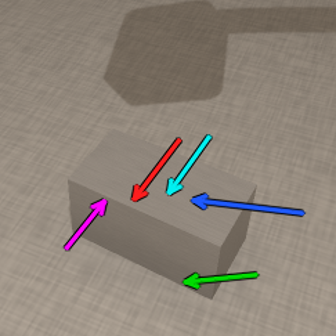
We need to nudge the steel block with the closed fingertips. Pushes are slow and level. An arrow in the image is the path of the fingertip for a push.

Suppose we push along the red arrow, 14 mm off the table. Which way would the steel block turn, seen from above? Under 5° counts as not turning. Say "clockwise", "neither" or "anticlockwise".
anticlockwise
